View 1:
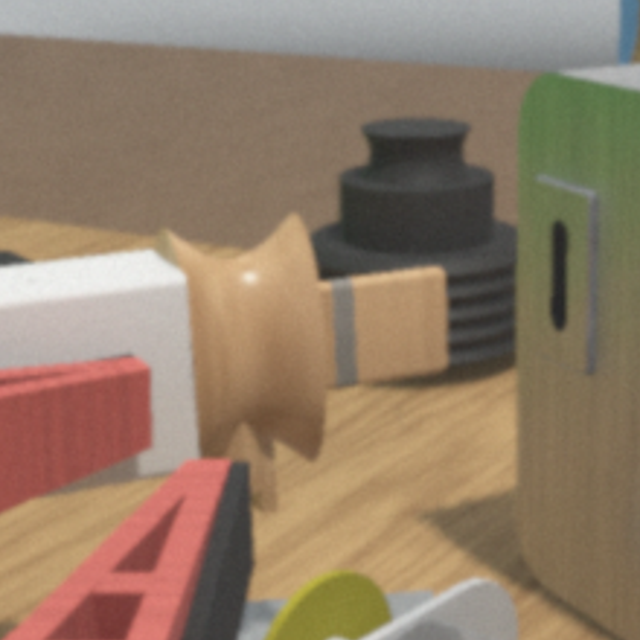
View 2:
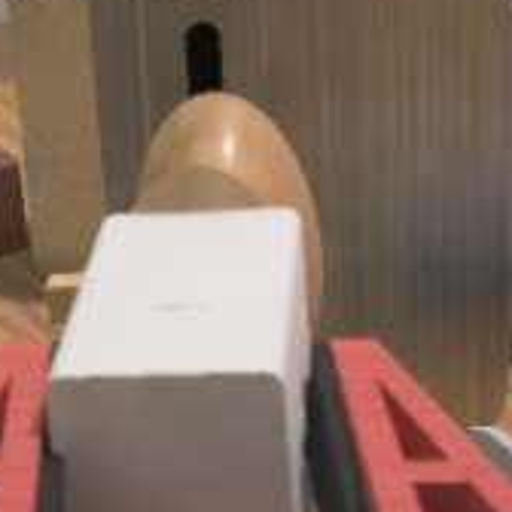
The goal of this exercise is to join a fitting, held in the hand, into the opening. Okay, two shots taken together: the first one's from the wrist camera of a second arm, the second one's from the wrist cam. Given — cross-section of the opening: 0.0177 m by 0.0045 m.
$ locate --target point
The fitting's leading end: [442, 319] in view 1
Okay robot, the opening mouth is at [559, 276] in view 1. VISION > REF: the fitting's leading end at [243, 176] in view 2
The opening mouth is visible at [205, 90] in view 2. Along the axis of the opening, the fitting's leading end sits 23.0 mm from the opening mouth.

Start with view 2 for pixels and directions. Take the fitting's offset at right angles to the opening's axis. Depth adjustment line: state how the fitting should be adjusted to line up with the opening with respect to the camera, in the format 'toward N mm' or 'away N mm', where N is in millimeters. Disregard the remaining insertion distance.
toward 2.4 mm
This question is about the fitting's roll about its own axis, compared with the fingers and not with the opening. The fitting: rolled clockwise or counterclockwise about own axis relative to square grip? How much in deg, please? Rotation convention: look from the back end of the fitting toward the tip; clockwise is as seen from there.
counterclockwise, 6.0°
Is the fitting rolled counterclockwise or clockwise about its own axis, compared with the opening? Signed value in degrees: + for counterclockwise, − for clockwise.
1.5
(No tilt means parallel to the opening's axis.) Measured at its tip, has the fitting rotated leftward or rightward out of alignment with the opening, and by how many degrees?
Rightward, 6.2°
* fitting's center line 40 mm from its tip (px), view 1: [173, 359]
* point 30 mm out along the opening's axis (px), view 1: [387, 305]
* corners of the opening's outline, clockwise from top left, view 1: [551, 217], [568, 223], [566, 334], [550, 327]
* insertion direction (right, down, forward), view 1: [0.85, -0.16, 0.50]
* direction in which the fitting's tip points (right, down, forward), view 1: [0.90, -0.14, 0.41]
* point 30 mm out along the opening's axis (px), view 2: [210, 183]
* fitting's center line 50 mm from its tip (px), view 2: [201, 402]
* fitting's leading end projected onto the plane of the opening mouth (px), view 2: [236, 106]
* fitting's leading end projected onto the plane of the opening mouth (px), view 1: [572, 296]
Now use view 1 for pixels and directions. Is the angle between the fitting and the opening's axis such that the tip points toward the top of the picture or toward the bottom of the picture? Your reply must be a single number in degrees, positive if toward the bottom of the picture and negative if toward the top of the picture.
1.6
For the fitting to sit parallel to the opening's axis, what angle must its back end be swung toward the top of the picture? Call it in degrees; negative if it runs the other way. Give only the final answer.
-1.6
